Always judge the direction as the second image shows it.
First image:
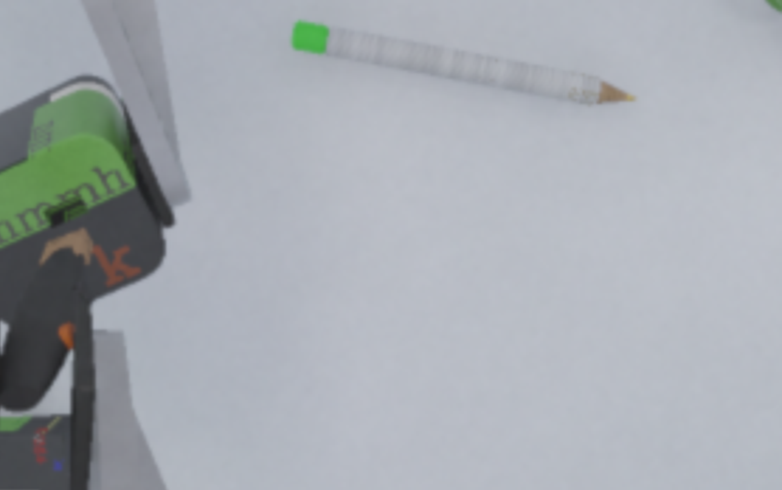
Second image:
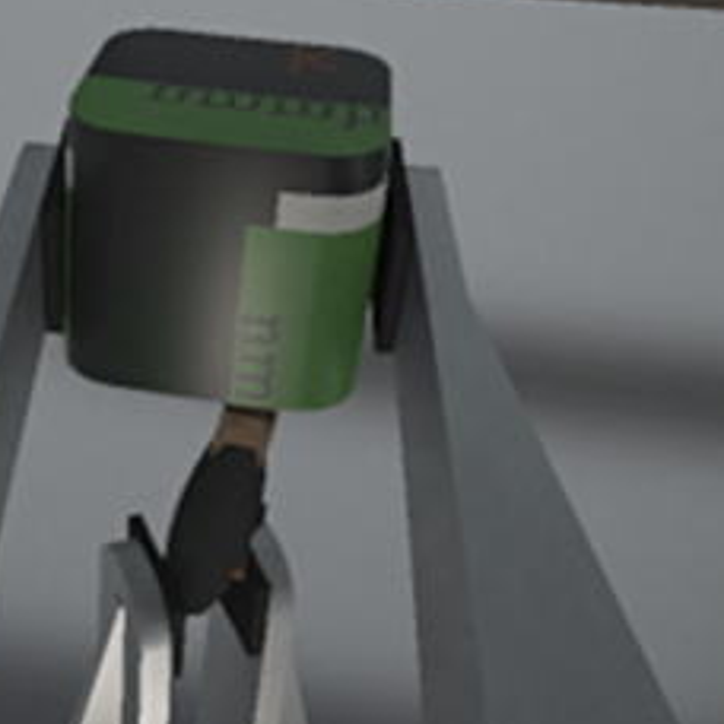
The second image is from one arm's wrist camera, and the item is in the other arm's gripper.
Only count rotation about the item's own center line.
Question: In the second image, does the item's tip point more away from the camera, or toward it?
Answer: toward
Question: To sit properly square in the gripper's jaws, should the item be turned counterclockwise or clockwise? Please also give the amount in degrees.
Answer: counterclockwise, 30 degrees
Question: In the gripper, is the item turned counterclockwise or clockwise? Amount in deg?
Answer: clockwise, 30 degrees
